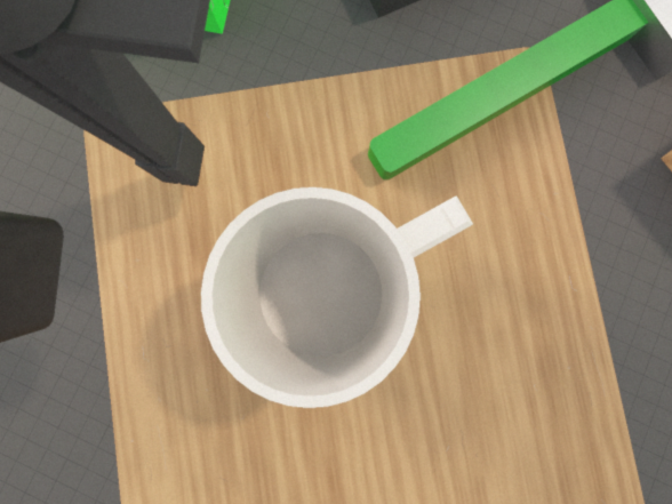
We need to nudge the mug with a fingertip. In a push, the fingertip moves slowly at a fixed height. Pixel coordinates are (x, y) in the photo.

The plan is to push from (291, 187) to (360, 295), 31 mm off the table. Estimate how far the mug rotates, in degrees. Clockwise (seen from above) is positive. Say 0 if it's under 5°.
31

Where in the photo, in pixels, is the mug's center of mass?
(330, 286)
